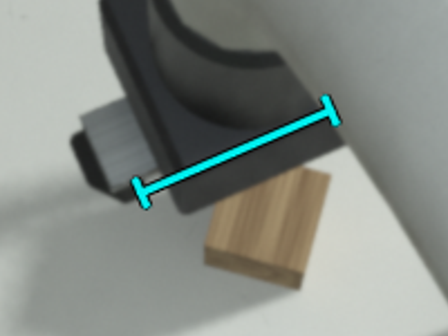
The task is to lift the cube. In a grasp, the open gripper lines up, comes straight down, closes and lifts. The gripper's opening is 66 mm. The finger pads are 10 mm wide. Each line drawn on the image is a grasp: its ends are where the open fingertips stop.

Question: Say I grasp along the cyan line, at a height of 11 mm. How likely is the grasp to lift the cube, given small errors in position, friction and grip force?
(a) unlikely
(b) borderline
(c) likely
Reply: a
